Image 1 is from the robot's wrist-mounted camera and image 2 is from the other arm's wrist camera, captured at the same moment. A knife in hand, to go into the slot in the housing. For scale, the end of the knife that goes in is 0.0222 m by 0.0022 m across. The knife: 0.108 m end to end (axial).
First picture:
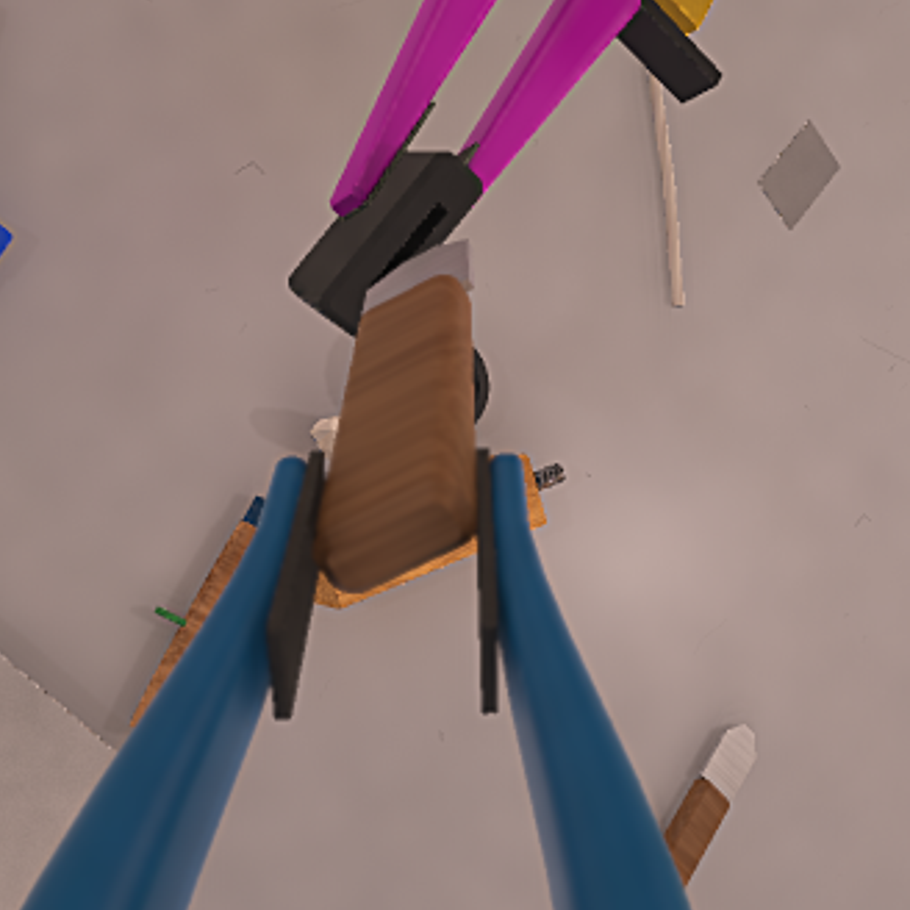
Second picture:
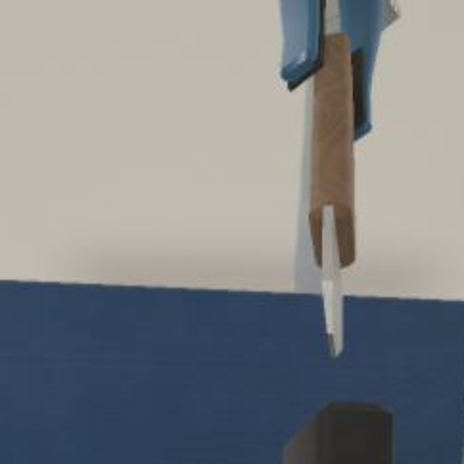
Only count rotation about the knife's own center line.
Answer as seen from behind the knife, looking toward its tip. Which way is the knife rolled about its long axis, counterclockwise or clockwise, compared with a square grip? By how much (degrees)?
28° counterclockwise
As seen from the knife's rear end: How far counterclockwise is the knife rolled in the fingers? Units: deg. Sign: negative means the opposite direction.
28
